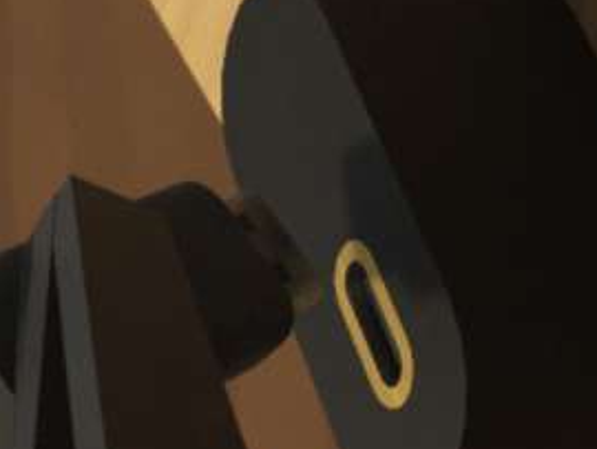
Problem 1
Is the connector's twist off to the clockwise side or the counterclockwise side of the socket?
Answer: clockwise
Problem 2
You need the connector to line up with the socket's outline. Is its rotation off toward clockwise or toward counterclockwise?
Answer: It's off toward clockwise.
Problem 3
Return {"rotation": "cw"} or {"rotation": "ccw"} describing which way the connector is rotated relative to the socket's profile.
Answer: {"rotation": "cw"}
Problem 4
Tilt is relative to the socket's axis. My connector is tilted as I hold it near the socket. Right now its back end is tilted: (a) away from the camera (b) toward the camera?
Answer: b
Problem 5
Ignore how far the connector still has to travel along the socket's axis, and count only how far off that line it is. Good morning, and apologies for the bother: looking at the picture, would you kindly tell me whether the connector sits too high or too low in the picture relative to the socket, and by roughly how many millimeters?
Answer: Too high, by 5.0 mm
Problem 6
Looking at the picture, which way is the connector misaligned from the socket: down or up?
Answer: Up
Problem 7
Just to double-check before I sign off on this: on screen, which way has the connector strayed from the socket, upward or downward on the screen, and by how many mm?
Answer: Upward, 5.0 mm
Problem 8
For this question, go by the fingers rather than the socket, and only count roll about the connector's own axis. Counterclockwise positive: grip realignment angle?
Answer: +11°
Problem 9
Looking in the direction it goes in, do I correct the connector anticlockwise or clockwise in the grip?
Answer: anticlockwise
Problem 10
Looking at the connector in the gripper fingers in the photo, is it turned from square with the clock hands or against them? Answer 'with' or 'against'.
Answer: with
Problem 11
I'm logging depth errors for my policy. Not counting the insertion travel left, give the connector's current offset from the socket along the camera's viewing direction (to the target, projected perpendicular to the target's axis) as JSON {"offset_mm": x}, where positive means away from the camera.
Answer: {"offset_mm": 3.8}
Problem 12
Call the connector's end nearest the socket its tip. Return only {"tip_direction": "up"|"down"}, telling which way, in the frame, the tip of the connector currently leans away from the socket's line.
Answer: {"tip_direction": "up"}
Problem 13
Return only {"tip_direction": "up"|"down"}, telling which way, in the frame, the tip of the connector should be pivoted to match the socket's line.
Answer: {"tip_direction": "down"}
